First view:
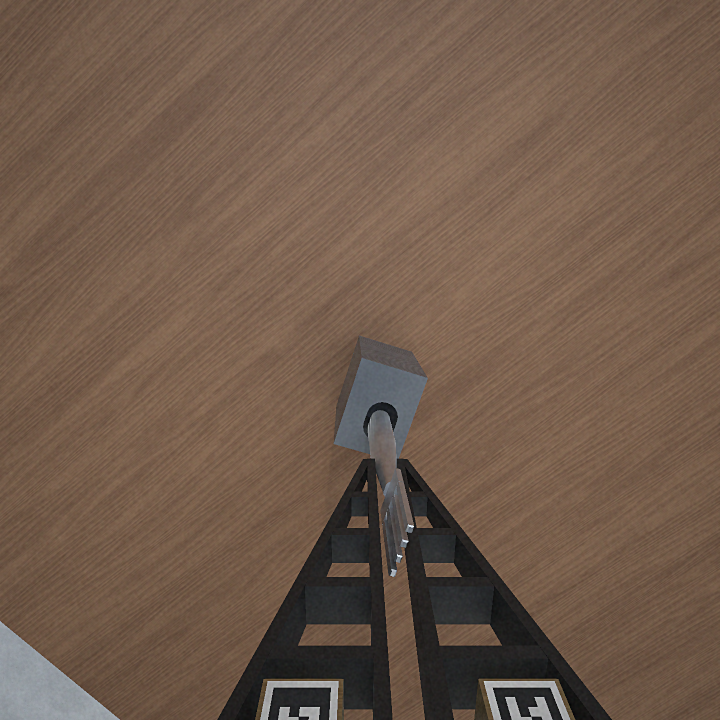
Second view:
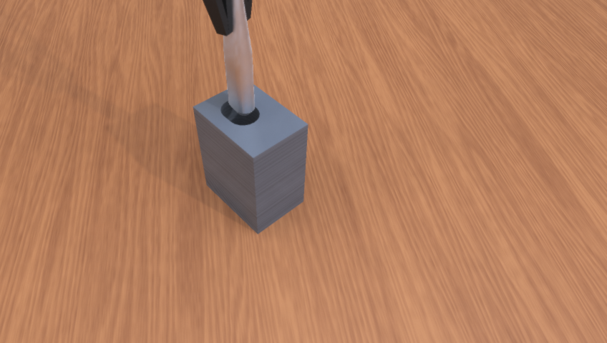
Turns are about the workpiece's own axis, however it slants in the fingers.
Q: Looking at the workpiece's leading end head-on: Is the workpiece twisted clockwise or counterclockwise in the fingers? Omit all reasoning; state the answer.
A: counterclockwise
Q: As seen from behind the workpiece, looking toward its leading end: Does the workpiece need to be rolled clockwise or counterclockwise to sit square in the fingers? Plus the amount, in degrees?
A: 18° counterclockwise
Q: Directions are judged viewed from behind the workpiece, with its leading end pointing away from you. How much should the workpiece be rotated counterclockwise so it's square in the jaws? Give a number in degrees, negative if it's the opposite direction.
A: 18
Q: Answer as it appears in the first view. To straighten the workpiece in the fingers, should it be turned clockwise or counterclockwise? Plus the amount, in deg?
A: 18° counterclockwise
